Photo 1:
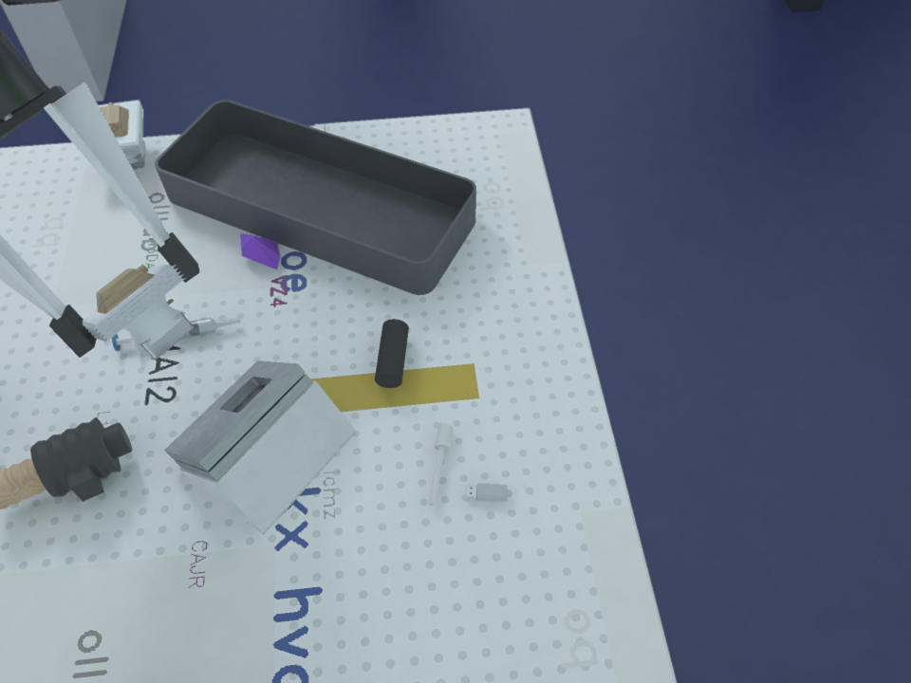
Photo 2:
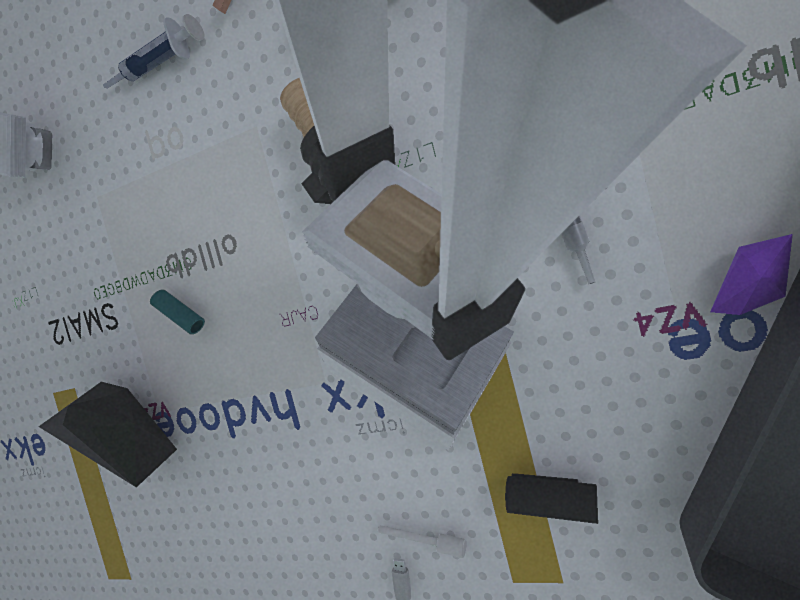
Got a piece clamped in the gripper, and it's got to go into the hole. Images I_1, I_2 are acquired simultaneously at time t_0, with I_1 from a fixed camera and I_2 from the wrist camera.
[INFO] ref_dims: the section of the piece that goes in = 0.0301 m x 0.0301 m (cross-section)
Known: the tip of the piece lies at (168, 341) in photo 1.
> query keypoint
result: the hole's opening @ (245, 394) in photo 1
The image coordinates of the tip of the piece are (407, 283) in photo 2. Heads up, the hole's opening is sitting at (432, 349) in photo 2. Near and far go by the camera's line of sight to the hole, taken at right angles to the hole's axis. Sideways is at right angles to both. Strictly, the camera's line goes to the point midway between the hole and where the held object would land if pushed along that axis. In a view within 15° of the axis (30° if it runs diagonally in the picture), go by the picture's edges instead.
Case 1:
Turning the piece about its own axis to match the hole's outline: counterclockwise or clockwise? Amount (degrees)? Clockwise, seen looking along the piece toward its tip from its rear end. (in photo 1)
Counterclockwise, 6 degrees
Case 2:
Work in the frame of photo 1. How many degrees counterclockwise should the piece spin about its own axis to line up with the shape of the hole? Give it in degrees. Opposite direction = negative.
6
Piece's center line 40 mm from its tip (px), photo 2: (405, 230)
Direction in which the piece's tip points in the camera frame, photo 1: [0.51, 0.75, 0.43]
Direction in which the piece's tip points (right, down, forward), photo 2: [0.01, 0.43, 0.90]
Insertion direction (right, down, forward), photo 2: [0.01, 0.43, 0.90]
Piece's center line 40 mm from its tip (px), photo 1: (123, 291)
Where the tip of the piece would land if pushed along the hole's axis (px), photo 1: (228, 410)
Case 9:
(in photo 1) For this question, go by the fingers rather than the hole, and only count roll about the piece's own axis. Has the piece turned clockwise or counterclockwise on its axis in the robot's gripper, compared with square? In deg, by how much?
Counterclockwise, 19 degrees
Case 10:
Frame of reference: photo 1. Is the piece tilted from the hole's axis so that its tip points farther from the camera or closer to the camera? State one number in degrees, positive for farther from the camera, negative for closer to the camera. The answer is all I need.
0
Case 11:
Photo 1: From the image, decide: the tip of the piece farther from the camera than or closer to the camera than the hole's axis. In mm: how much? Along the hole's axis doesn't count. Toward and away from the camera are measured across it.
Closer, 3 mm
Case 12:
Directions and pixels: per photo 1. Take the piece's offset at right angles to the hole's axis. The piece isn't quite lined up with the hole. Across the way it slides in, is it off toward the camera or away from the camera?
toward
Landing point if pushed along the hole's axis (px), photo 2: (408, 334)
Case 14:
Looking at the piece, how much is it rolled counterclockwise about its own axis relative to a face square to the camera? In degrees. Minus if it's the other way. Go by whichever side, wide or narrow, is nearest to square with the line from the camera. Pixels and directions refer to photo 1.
9
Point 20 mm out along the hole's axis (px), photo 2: (433, 336)
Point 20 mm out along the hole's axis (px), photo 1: (226, 371)
